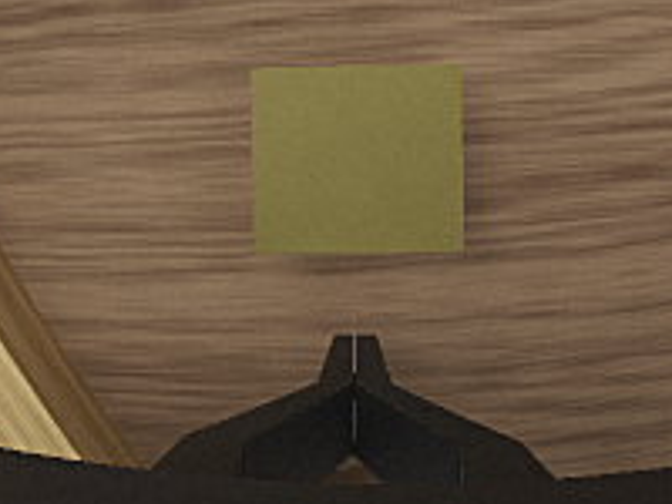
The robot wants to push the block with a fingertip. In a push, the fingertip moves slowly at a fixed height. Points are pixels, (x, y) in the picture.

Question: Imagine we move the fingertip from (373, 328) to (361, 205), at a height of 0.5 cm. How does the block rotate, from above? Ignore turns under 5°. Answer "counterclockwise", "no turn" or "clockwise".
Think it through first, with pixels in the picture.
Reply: In the picture, it goes mostly up.
The center of mass is at (357, 155).
The push's line passes through the center of mass.
Pushing up, through the center of mass, slides it with almost no turn.
Answer: no turn
